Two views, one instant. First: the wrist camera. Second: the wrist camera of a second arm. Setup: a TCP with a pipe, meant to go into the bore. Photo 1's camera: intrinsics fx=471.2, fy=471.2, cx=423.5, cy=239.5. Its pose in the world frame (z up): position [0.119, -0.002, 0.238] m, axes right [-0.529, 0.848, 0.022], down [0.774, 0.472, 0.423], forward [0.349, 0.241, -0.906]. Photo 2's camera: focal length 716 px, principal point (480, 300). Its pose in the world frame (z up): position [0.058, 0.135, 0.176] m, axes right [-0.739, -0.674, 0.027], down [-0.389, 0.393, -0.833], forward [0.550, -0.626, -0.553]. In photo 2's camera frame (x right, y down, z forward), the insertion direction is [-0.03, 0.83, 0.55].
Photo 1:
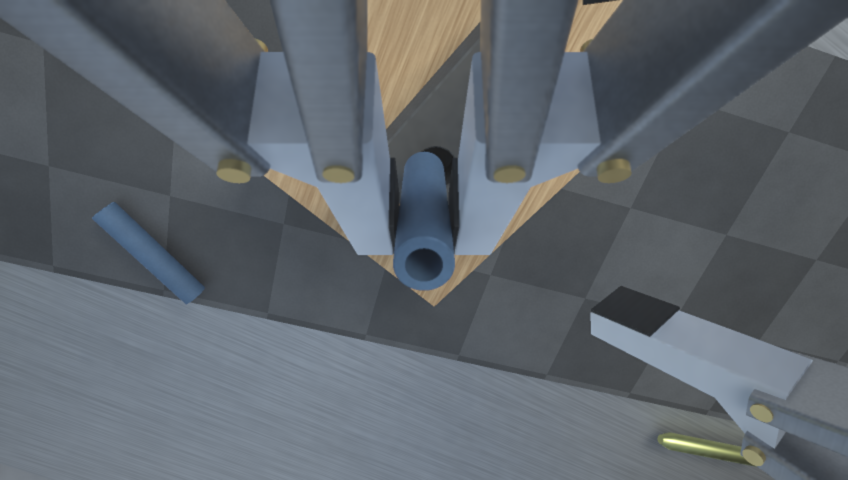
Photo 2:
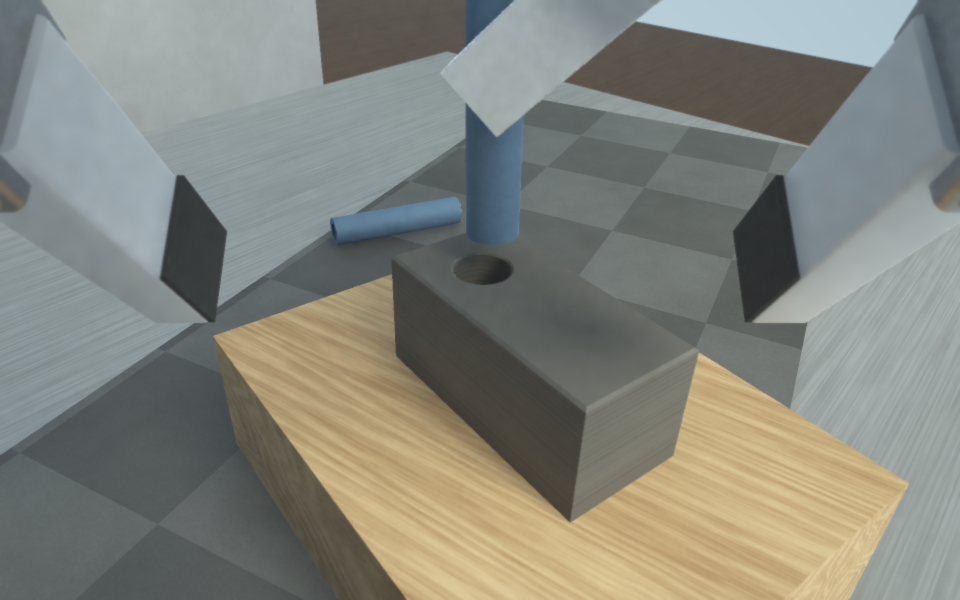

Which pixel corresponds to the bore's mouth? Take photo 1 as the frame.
(435, 168)
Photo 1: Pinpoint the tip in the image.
(424, 171)
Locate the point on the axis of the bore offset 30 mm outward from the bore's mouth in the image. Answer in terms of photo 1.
(440, 200)
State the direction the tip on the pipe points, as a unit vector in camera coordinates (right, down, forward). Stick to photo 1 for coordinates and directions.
[0.00, -0.44, 0.90]
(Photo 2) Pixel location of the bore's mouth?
(482, 268)
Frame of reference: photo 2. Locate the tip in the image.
(492, 232)
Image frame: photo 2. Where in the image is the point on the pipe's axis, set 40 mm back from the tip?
(495, 55)
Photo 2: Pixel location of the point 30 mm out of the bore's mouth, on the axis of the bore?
(486, 145)
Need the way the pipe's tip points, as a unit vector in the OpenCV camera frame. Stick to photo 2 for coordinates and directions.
[-0.01, 0.85, 0.53]
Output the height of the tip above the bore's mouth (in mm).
7.5 mm
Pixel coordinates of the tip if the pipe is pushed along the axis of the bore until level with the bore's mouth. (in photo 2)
(491, 260)
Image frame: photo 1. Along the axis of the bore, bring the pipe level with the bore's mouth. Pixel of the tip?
(423, 164)
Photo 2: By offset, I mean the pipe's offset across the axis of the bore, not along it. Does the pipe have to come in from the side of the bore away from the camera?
Yes
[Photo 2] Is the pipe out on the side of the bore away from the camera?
Yes
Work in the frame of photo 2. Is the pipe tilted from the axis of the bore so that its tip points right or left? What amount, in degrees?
Right, 1°
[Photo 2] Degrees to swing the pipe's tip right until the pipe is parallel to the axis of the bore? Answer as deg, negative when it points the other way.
-1
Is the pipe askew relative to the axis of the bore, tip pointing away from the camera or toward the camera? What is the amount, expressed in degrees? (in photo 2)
Toward, 1°
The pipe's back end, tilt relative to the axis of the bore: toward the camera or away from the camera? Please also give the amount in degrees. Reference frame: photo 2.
Away, 1°
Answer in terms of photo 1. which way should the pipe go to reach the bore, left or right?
right
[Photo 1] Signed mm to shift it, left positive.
-3.7 mm
